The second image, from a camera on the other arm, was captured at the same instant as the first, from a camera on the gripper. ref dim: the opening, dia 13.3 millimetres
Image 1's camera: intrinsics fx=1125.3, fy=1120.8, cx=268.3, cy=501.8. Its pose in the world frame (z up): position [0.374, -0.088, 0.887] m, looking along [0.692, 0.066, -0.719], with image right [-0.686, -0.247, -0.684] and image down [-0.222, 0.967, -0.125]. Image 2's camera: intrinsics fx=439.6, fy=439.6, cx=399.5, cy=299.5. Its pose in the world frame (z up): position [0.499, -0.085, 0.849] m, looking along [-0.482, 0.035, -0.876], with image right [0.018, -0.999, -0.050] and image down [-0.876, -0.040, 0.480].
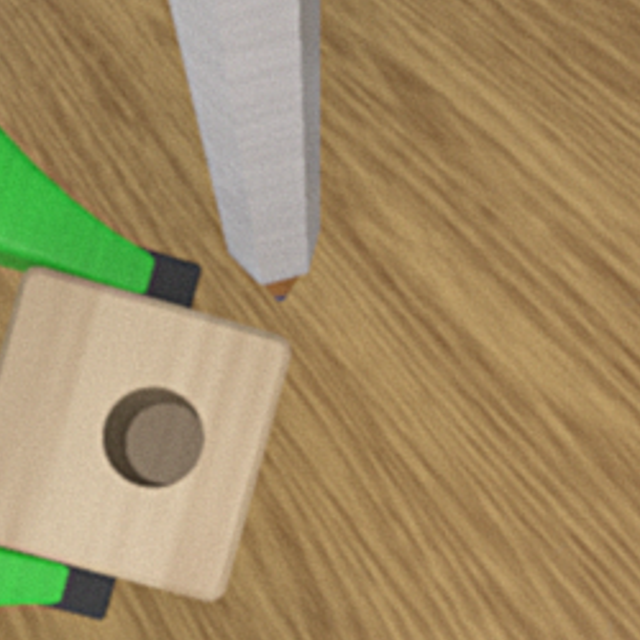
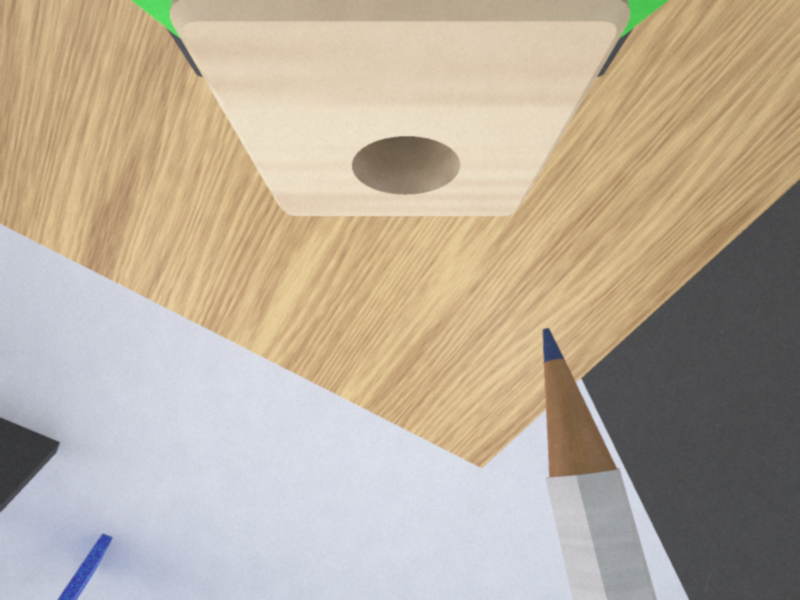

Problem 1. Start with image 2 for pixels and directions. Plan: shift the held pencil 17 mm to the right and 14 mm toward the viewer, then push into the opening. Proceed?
No. That move goes the wrong way. Swing the held pencil's back end 8° to the left and 6° away from the viewer, pivoting on its leading end. Move the held pencil 17 mm to the left and 14 mm toward the viewer. Then slide it straight in.
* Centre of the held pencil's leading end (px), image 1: [280, 297]
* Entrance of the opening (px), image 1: [153, 437]
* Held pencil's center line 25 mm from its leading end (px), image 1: [271, 216]
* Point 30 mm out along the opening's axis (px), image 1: [136, 429]
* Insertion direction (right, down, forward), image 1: [-0.05, -0.03, 1.00]
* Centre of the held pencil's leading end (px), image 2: [545, 328]
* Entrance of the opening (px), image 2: [405, 168]
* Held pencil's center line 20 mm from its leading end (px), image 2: [585, 486]
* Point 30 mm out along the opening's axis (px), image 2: [406, 421]
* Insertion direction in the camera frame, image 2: [0.00, -0.97, 0.25]
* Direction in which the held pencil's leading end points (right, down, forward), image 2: [-0.12, -0.92, 0.37]
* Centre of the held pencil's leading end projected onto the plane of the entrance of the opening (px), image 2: [535, 208]
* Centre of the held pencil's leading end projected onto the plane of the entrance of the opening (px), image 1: [273, 318]
